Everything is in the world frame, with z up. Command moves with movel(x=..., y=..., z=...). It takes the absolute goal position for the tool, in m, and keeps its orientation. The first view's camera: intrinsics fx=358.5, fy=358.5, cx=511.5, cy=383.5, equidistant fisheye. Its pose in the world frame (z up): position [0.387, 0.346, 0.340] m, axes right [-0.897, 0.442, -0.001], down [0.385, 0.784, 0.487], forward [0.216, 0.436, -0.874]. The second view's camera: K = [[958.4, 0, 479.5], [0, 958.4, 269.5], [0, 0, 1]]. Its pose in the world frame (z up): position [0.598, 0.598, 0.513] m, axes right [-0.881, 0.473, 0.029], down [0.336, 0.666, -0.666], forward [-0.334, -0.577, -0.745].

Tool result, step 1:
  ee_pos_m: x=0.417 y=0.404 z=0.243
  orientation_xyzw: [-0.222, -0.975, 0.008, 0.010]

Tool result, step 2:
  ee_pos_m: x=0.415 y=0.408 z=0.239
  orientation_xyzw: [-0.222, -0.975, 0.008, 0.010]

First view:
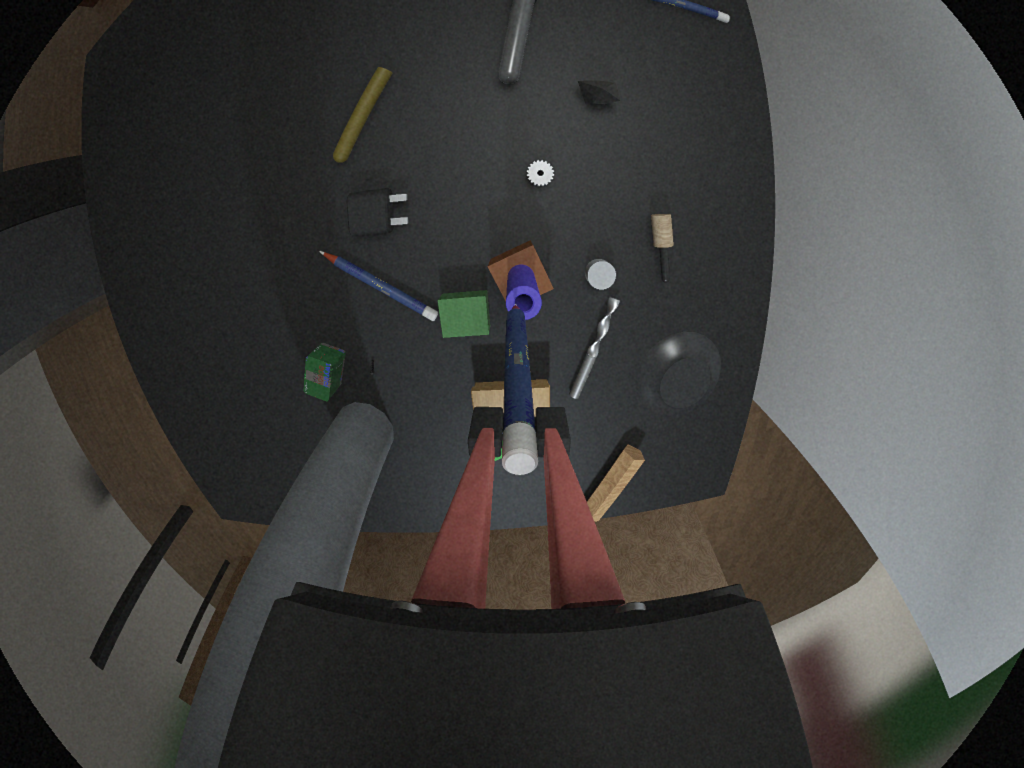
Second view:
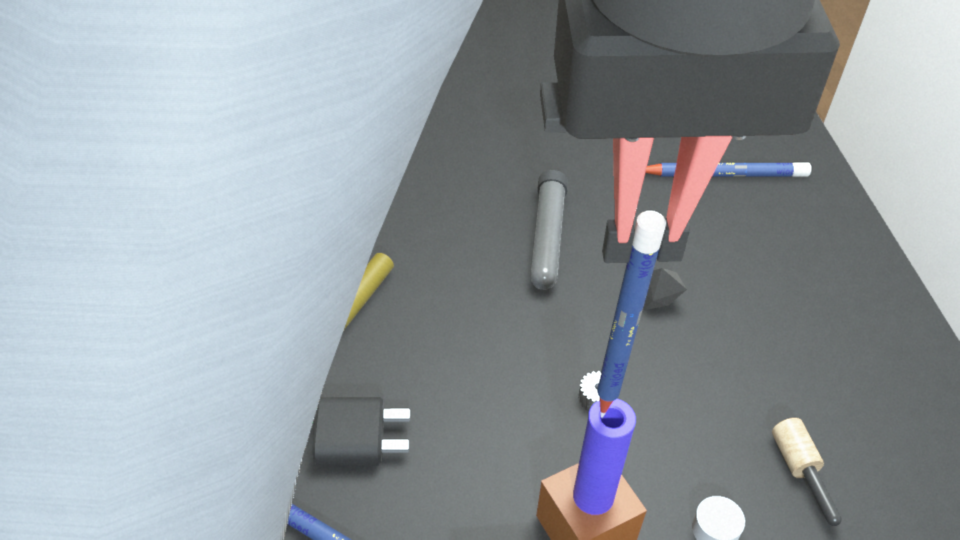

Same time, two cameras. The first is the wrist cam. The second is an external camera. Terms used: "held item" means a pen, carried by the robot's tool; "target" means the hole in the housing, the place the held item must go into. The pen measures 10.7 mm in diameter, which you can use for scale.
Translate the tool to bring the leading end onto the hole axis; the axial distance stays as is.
movel(x=0.410, y=0.410, z=0.239)

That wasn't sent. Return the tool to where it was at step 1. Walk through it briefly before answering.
Now at x=0.415 y=0.408 z=0.239
Move by x=0.002 y=-0.004 z=0.004
x: 0.415 + 0.002 = 0.417
y: 0.408 - 0.004 = 0.404
z: 0.239 + 0.004 = 0.243
Final answer: movel(x=0.417, y=0.404, z=0.243)

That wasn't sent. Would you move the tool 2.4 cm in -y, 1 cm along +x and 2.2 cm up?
movel(x=0.425, y=0.384, z=0.261)
